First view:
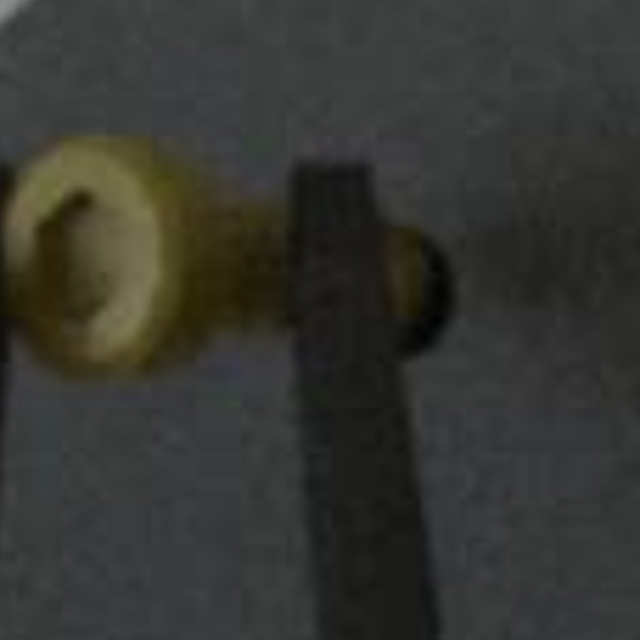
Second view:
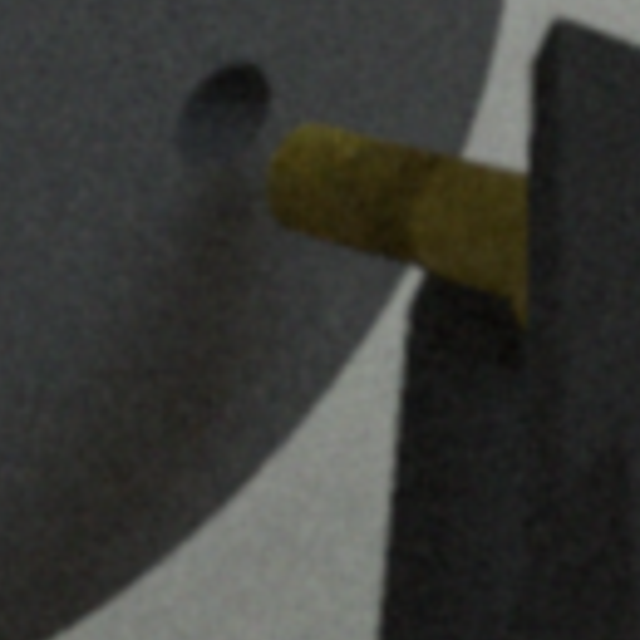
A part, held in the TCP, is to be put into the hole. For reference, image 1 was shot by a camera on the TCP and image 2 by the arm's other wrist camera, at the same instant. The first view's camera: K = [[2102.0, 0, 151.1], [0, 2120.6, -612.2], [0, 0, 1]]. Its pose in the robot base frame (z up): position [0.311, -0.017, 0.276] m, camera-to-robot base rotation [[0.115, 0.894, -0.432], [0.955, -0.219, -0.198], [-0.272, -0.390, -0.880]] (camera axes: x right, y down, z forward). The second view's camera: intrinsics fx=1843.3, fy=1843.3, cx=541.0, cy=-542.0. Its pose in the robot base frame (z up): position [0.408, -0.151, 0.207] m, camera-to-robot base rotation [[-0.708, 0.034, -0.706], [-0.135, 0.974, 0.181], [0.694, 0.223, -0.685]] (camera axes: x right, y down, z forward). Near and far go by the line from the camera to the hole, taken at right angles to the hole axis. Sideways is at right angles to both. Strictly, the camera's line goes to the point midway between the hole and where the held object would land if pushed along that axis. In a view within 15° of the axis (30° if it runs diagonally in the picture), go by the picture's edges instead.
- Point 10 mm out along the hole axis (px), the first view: (372, 289)
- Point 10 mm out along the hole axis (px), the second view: (285, 166)

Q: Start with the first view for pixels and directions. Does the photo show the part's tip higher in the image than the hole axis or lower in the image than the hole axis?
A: Higher
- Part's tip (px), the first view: (375, 272)
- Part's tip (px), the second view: (304, 177)

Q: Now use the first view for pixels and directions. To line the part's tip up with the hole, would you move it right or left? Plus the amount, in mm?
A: 0.6 mm left
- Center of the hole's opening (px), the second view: (224, 116)
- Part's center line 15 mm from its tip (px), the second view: (412, 205)
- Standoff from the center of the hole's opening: 11.5 mm
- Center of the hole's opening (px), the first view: (392, 291)
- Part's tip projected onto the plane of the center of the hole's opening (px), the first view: (398, 275)

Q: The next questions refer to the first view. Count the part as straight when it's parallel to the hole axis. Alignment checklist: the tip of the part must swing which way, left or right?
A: left

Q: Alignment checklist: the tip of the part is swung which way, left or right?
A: right
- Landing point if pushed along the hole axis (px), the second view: (233, 120)

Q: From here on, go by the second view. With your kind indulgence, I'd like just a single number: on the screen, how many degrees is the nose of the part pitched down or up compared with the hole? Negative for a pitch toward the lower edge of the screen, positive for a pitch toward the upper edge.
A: -15°
